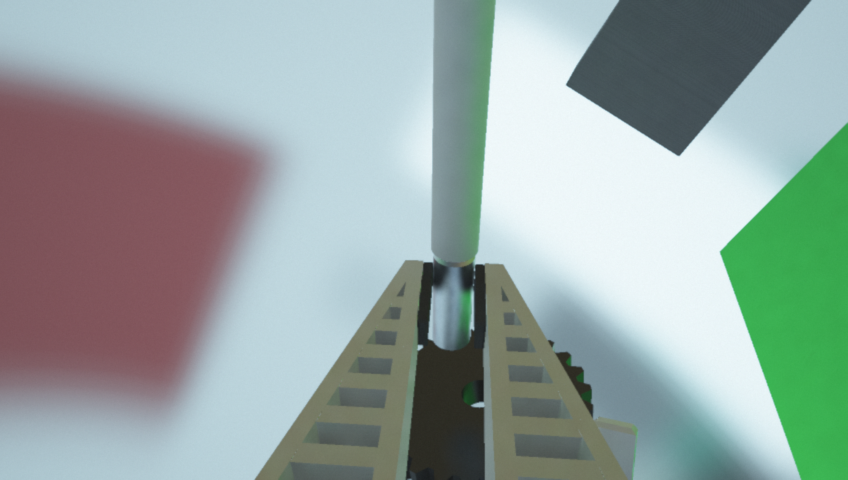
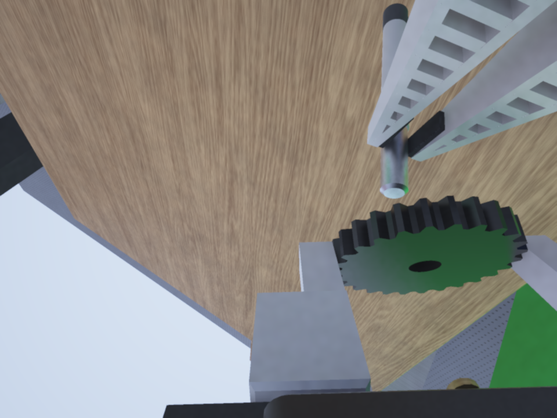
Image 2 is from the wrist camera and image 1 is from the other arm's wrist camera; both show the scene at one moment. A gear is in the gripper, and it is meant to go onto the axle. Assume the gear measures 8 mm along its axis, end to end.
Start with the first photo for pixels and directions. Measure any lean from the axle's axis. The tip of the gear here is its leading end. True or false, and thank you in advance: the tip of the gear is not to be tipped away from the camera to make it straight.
True

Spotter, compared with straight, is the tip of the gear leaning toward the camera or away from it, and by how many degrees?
Away from the camera, 5°

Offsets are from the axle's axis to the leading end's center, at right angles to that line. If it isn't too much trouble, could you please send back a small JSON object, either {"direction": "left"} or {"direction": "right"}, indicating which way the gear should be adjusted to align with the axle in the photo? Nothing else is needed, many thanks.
{"direction": "left"}

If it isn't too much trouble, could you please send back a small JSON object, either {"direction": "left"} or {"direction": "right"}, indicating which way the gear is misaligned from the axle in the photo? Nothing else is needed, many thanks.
{"direction": "right"}

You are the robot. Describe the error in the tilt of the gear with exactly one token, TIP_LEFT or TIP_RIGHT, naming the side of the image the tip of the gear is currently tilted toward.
TIP_LEFT

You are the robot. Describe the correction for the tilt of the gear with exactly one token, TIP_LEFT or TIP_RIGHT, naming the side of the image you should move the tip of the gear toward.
TIP_RIGHT

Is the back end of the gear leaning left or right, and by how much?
Right, 8°

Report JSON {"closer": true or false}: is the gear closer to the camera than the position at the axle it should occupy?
{"closer": true}

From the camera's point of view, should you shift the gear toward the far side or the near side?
The far side
